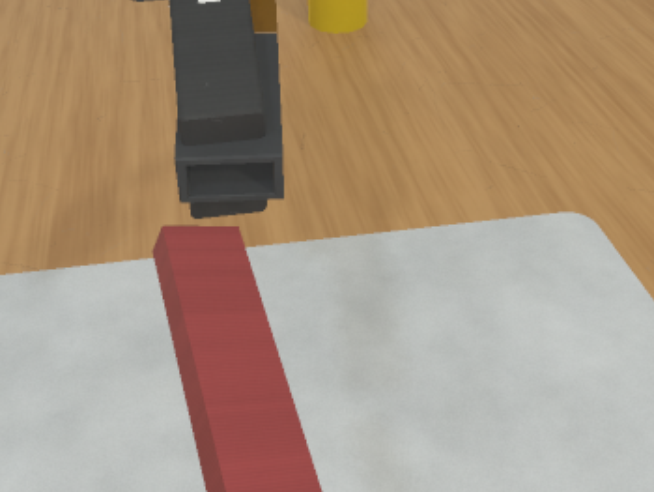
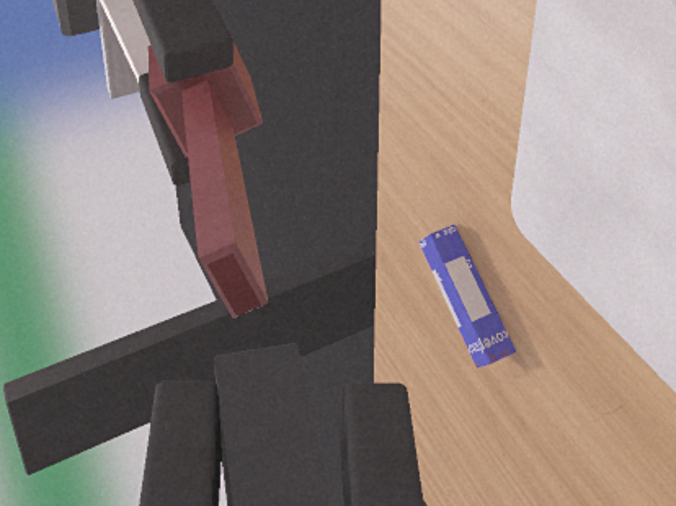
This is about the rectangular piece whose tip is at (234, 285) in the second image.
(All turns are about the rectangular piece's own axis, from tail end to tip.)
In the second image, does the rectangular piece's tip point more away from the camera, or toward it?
toward
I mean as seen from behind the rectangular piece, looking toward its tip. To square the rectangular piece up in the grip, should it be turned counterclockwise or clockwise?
counterclockwise
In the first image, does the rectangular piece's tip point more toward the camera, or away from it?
away
